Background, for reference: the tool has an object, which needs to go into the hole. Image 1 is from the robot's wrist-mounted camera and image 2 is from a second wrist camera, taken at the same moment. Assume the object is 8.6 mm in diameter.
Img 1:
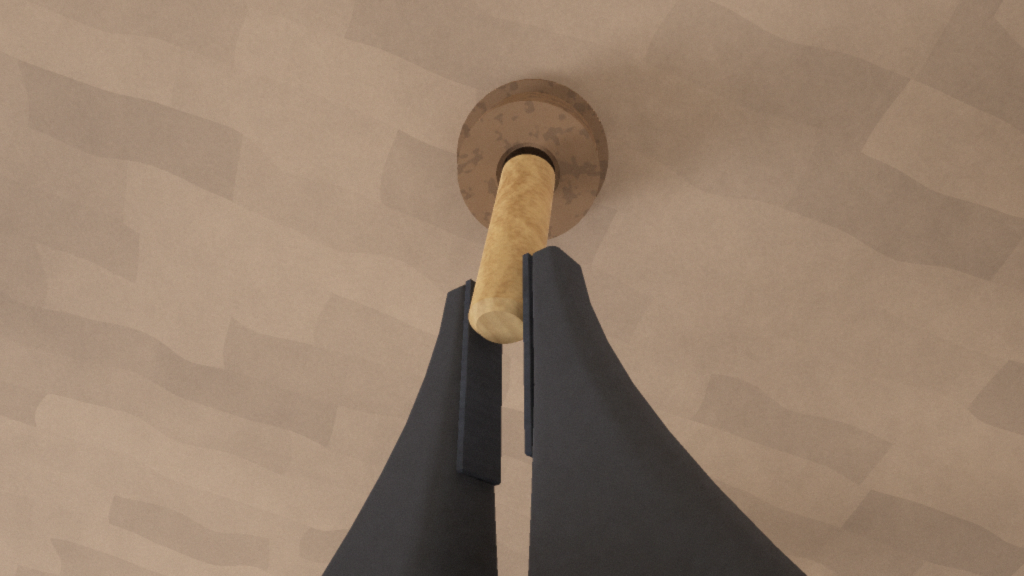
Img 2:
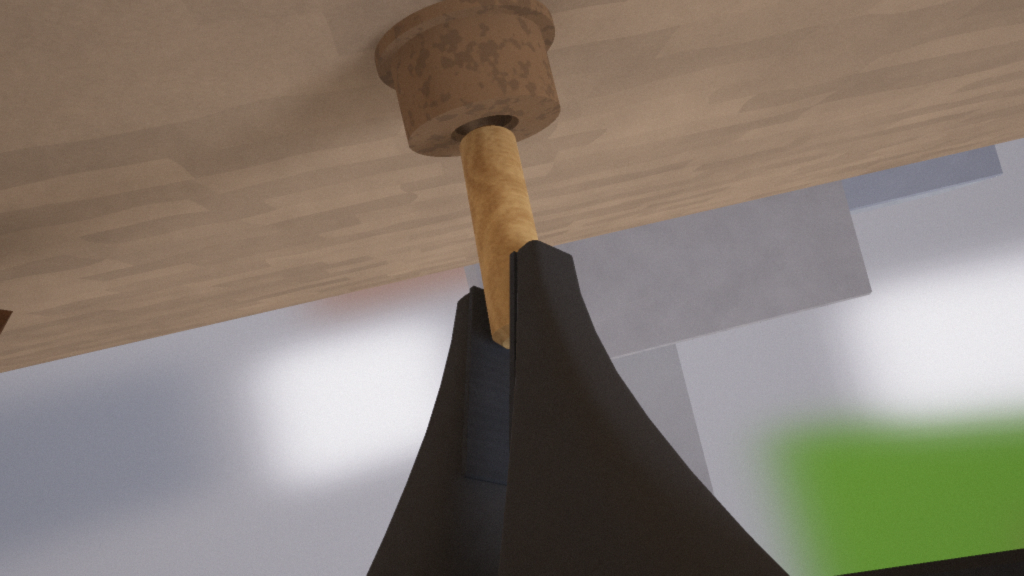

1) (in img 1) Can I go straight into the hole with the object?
Not yet. Tilt the object's tail end 3 degrees to the right and 22 degrees toward the top of the picture, pivoting on its tip. Shift the object 1 mm toward the bottom of the picture. Then guide it straight in.
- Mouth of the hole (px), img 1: (528, 174)
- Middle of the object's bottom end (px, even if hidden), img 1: (529, 172)
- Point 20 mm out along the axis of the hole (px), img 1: (518, 210)
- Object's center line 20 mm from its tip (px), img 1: (513, 257)
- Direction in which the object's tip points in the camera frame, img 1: [0.13, -0.71, 0.69]
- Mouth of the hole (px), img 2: (485, 129)
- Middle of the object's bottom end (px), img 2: (486, 138)
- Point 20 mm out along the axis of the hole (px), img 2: (516, 258)
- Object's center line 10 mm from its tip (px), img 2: (497, 193)
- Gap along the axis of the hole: 1 mm
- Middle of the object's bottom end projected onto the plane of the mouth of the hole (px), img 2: (484, 130)
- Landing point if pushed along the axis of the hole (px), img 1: (529, 171)
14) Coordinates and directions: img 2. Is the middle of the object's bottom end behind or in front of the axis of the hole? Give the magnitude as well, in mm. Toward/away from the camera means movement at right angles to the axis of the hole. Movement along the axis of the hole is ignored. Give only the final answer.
1 mm behind
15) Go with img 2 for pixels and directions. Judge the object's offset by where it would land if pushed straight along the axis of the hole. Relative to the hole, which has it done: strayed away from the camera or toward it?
away
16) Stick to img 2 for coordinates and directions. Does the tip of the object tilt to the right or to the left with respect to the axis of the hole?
Right
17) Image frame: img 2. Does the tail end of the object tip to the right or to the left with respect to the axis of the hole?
Left
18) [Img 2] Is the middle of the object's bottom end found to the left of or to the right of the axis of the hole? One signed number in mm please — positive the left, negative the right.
0
